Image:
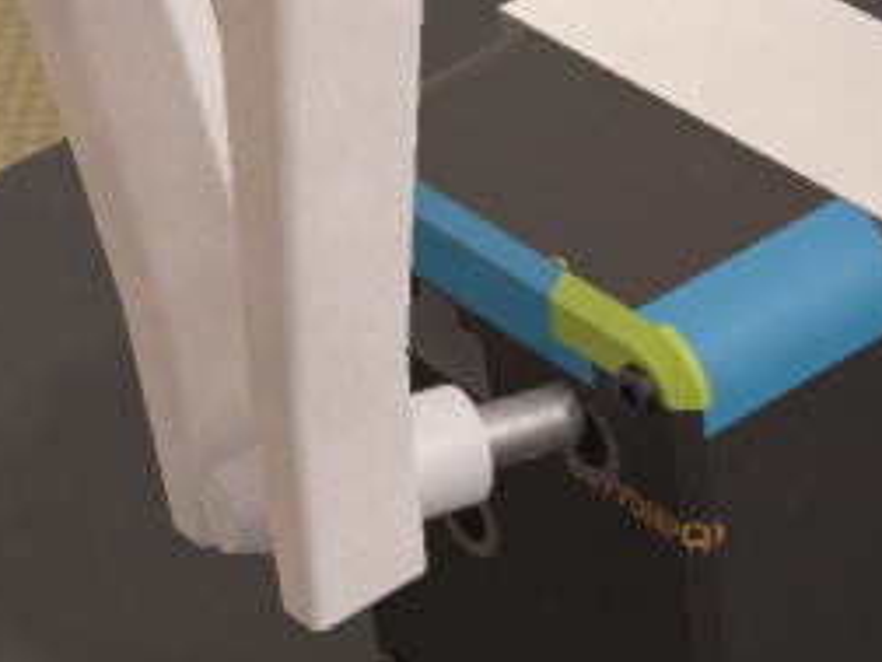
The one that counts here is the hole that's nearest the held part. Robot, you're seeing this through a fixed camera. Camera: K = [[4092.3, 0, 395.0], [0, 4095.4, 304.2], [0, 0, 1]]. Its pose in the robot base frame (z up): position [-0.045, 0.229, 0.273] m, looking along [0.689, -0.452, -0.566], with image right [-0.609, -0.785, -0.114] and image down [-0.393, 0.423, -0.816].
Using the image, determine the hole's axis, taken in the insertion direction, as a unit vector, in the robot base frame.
[0.00, -1.00, 0.00]
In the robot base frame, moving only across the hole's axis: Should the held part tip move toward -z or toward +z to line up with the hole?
-z
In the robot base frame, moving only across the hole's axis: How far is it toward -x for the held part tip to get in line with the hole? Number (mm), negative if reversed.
0
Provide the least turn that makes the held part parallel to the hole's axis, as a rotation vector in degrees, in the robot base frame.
[-8, 0, 8]
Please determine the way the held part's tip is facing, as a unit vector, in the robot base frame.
[-0.15, -0.98, -0.14]
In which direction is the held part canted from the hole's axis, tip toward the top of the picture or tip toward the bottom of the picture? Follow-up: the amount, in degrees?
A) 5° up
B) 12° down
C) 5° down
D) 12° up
B
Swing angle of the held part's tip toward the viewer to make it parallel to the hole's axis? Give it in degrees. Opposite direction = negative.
-1
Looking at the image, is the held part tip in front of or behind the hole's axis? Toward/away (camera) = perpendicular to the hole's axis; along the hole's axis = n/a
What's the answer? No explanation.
in front
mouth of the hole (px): [584, 436]
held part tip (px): [574, 411]
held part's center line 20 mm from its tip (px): [367, 471]
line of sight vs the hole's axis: 62°
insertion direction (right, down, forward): [0.79, -0.42, 0.45]
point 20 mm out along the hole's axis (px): [400, 541]
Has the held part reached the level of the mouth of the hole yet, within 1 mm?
yes
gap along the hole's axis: 1 mm
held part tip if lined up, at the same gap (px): [580, 439]
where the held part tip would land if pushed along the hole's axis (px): [578, 408]
